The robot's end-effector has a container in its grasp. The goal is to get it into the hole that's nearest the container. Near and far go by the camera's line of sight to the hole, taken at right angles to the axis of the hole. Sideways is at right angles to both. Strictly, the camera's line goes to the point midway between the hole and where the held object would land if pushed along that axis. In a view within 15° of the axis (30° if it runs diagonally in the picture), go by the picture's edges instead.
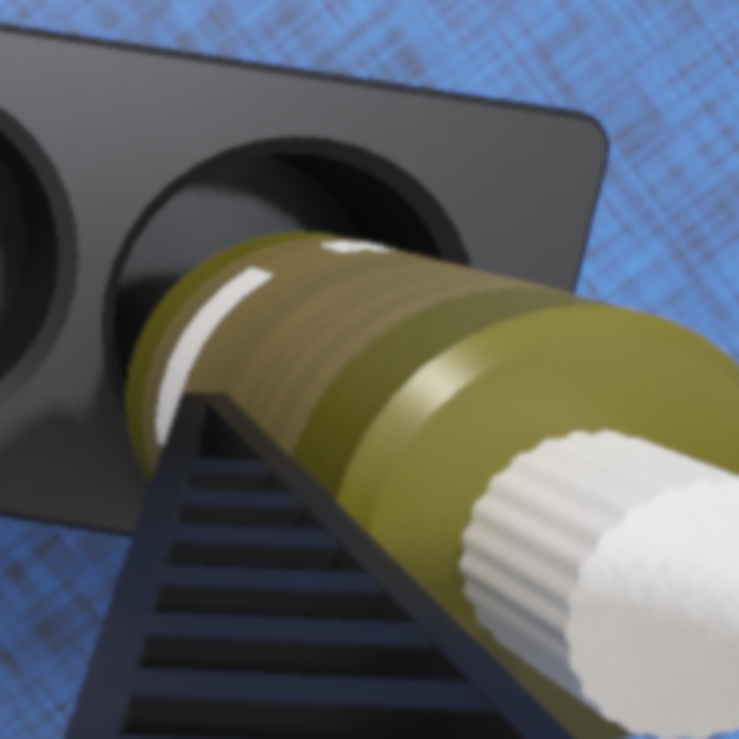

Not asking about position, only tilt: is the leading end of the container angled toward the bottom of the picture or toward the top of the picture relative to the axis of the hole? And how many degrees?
0°
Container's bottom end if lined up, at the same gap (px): (303, 328)
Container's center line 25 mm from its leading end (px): (392, 449)

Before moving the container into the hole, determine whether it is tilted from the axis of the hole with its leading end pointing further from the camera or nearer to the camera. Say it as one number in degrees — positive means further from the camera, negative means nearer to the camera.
-5

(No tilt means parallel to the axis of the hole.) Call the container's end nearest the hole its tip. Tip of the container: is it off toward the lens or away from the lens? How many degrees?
Toward the lens, 5°
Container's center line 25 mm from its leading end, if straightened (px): (371, 439)
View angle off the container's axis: 28°
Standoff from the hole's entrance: 5 mm
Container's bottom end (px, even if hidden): (278, 388)
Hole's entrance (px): (287, 322)
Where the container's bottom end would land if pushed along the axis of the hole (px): (263, 380)
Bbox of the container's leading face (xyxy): [137, 247, 416, 524]
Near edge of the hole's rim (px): (136, 251)
